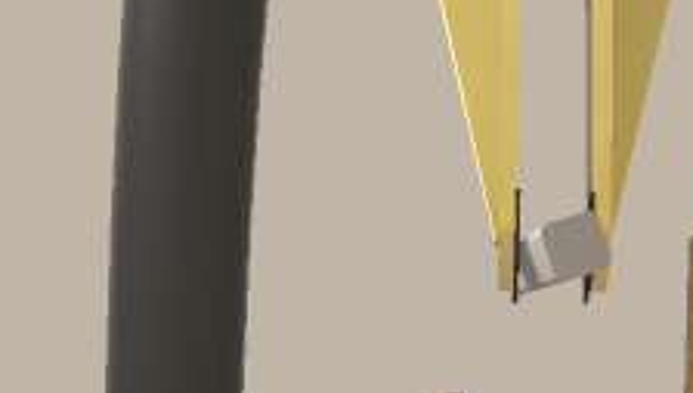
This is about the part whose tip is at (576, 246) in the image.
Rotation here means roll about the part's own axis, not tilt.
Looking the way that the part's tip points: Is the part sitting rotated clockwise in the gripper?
Yes
